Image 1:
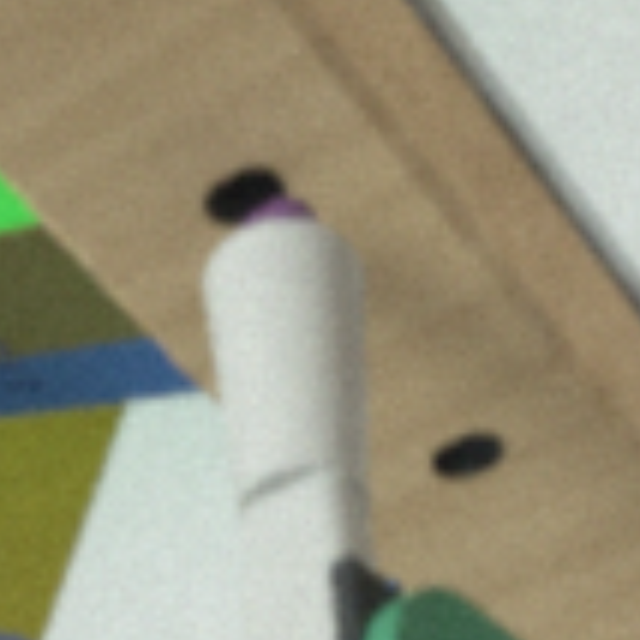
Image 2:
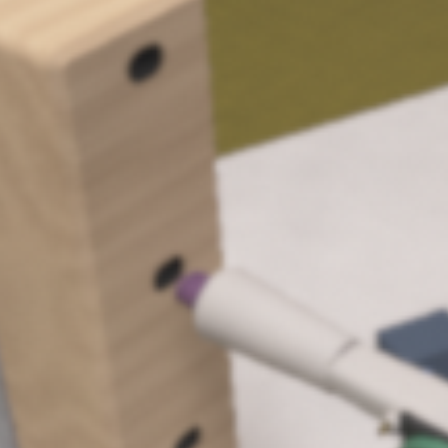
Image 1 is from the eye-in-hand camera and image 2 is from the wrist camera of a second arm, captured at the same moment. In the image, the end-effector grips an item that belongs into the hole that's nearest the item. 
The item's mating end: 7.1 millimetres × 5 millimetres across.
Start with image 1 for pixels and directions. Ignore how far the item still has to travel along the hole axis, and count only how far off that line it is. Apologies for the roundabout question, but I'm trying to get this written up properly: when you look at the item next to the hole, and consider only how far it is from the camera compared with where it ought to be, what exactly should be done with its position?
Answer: Move it closer to the camera
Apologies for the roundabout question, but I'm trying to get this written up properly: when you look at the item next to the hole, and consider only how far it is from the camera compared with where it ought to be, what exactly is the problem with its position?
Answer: It's too far from the camera
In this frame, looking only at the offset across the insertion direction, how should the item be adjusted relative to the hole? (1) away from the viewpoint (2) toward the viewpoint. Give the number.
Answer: 2
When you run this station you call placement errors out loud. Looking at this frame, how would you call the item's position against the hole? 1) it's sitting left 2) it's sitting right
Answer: 2
